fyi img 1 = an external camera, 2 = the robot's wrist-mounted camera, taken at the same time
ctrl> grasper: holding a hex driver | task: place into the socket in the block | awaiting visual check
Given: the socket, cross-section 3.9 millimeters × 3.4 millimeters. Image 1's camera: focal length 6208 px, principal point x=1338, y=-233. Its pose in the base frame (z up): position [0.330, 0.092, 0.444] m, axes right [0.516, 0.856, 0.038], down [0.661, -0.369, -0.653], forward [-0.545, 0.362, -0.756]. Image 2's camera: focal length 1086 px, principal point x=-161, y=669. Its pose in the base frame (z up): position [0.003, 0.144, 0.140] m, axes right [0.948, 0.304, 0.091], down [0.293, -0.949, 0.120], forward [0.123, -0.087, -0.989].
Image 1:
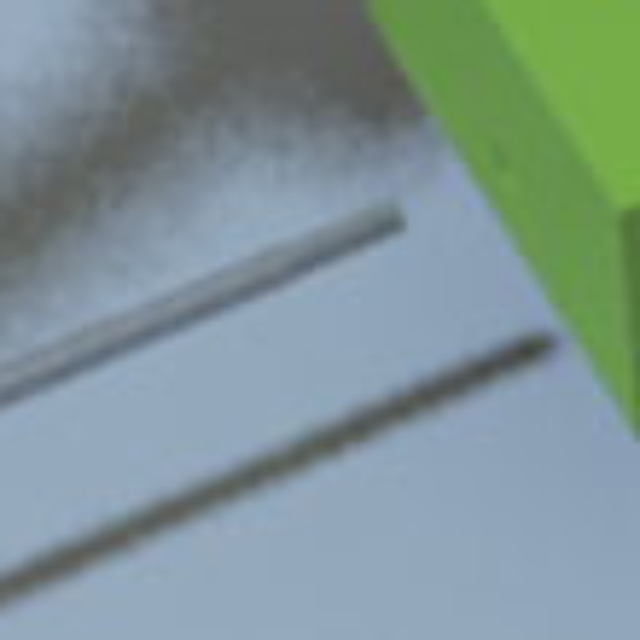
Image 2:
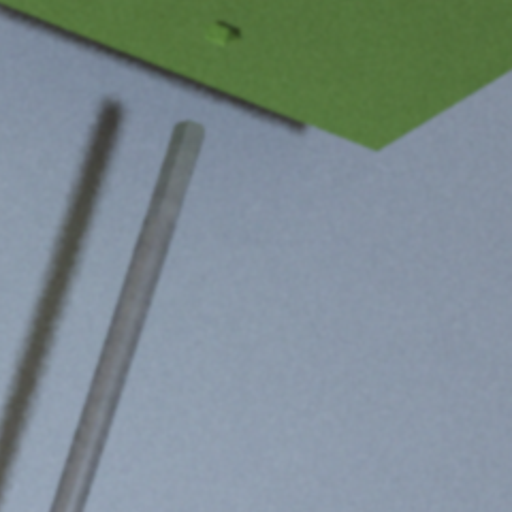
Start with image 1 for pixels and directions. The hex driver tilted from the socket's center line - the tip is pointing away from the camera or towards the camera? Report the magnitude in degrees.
1 degree away
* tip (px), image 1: x=398, y=214
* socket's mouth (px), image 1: x=502, y=169
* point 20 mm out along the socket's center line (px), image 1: x=282, y=264
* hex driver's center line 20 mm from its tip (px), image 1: x=176, y=311
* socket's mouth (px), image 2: x=222, y=33
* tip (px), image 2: x=190, y=127
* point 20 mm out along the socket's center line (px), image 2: x=156, y=229
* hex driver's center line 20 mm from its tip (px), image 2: x=128, y=320
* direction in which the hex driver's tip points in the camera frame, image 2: [0.30, -0.95, -0.08]
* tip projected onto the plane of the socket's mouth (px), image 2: x=222, y=33
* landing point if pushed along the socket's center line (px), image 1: x=502, y=169
